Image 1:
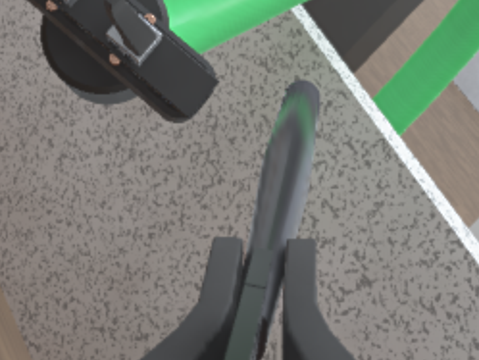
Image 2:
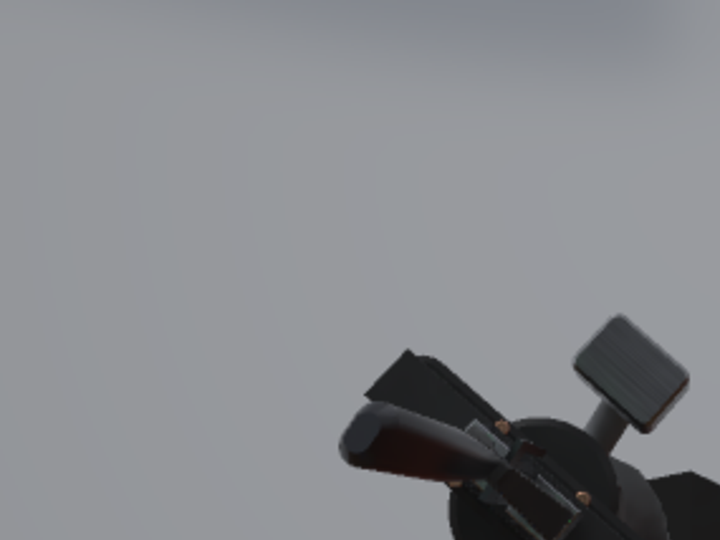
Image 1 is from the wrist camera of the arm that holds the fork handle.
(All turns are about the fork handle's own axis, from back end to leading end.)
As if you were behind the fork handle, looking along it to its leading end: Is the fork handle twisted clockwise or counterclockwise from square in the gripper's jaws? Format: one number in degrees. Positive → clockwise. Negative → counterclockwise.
+8
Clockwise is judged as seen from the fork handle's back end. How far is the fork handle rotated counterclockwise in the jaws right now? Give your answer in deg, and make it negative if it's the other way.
-8
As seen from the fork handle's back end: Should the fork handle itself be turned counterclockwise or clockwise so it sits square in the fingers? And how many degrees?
counterclockwise, 8 deg
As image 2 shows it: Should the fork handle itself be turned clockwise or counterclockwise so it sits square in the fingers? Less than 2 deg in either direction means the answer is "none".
clockwise
